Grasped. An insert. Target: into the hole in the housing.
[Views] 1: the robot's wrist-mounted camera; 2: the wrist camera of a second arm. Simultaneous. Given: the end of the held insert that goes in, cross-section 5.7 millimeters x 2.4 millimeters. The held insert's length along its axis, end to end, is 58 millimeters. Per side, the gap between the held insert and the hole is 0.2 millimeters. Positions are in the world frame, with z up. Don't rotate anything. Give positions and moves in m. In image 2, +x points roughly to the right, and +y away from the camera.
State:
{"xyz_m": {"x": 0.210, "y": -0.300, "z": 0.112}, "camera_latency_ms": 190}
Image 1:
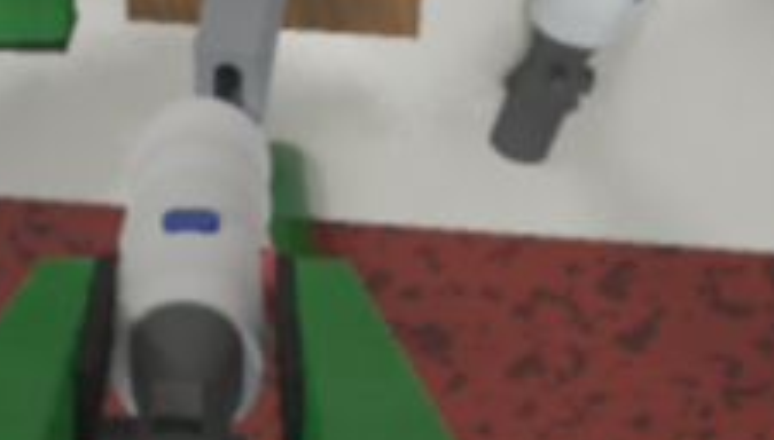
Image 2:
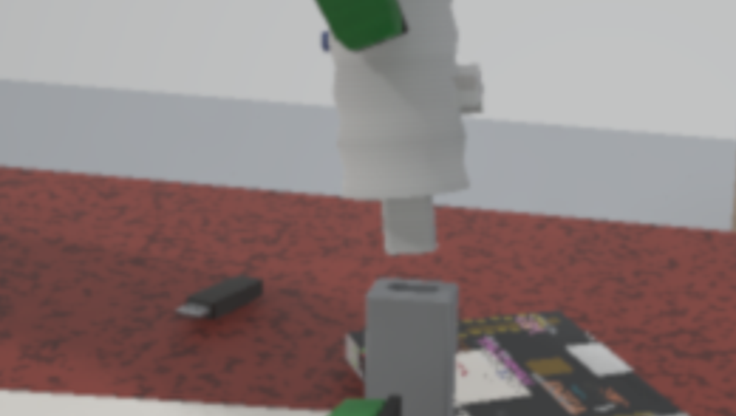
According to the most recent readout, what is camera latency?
190 ms

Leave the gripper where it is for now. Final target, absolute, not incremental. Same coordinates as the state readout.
{"x": 0.210, "y": -0.300, "z": 0.112}
